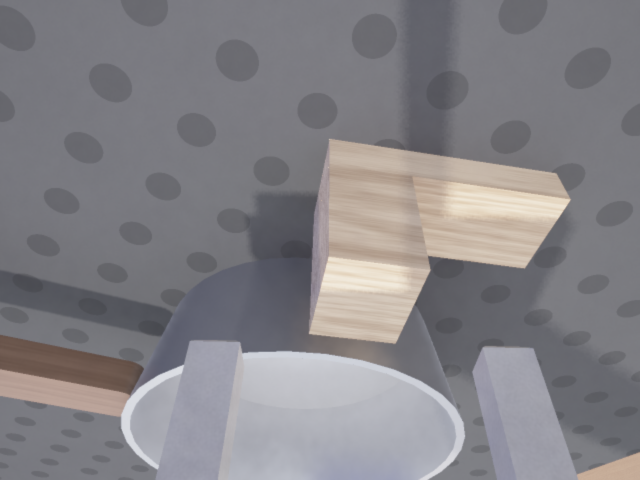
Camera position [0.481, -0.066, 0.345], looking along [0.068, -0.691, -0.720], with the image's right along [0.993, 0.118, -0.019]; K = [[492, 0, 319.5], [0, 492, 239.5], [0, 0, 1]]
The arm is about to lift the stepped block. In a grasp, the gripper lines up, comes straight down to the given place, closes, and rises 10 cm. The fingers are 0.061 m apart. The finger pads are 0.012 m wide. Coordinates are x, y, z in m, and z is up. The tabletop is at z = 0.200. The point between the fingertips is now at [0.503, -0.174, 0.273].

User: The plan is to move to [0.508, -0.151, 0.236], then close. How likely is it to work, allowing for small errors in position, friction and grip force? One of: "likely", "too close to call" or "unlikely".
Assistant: unlikely

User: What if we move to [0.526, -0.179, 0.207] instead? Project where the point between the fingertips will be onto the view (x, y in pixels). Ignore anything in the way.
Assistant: [410, 212]

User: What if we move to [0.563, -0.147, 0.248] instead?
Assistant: [593, 235]

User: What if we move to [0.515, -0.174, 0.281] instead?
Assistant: [405, 384]

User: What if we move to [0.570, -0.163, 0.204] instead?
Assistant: [542, 182]
